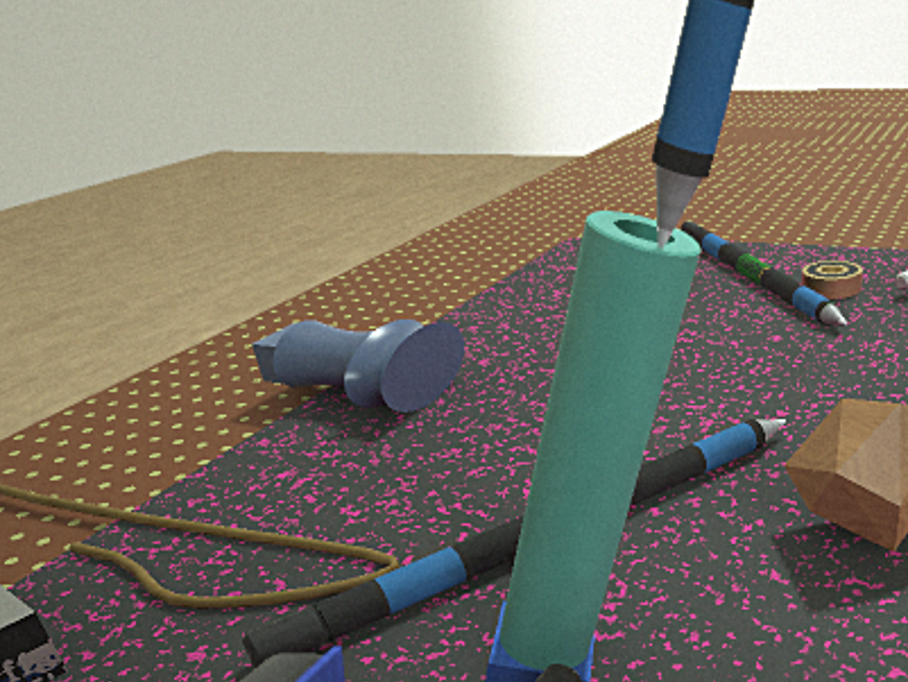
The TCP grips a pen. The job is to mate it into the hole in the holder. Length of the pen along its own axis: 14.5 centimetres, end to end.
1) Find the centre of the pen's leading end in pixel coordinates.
[660, 246]
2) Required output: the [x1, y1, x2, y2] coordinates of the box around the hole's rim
[614, 219, 674, 243]
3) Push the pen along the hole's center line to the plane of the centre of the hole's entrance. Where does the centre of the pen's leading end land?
[660, 248]
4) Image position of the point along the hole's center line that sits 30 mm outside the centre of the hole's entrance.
[699, 8]
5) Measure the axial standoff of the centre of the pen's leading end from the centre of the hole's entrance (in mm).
0.2 mm
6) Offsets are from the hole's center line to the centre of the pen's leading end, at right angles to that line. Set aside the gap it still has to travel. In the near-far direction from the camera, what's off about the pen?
It's too near the camera.
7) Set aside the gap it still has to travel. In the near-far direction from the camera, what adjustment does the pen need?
Move it farther from the camera.
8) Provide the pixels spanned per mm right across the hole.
6.8
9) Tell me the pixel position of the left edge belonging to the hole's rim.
[614, 222]
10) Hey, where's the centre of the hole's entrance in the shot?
[644, 231]
